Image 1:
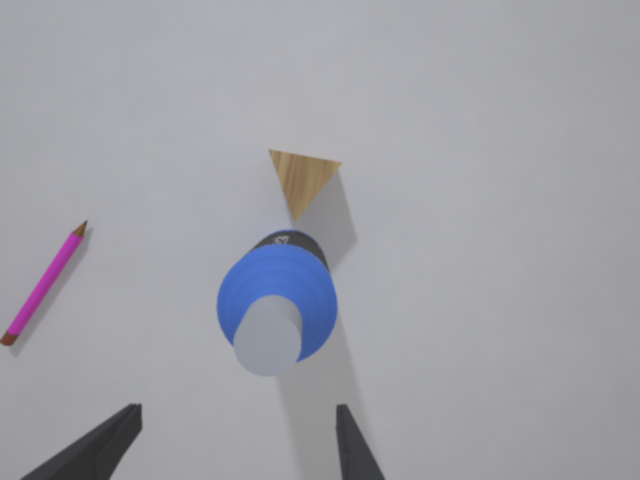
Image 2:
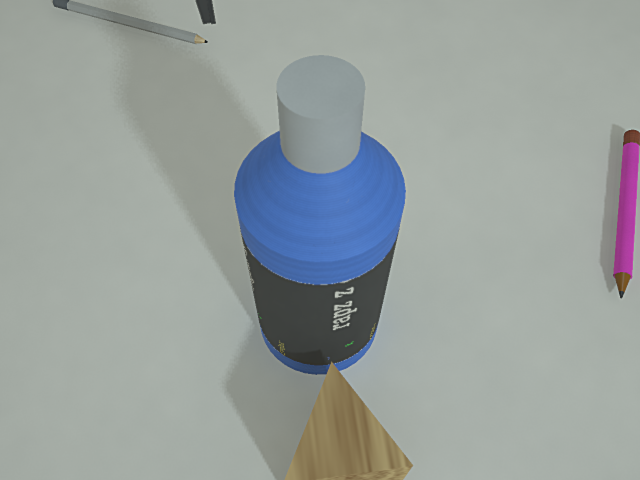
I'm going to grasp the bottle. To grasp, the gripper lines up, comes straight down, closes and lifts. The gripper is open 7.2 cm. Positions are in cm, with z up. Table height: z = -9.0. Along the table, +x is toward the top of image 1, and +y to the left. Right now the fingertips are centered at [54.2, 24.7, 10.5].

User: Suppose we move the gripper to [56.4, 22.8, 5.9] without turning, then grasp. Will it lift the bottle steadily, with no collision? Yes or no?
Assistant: Yes

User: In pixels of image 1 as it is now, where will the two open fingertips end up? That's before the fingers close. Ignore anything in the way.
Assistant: [220, 319] and [367, 320]

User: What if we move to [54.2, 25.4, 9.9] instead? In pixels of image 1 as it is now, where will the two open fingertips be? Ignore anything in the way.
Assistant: [131, 407] and [317, 407]

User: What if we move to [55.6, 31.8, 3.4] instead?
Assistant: [65, 320] and [198, 321]

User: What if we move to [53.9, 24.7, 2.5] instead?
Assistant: [202, 342] and [325, 343]

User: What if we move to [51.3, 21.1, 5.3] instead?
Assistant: [258, 409] and [395, 409]

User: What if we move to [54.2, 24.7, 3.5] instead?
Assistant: [197, 344] and [326, 345]

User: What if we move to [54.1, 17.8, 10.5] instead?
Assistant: [327, 413] and [514, 414]

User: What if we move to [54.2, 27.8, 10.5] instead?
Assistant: [57, 417] and [254, 418]
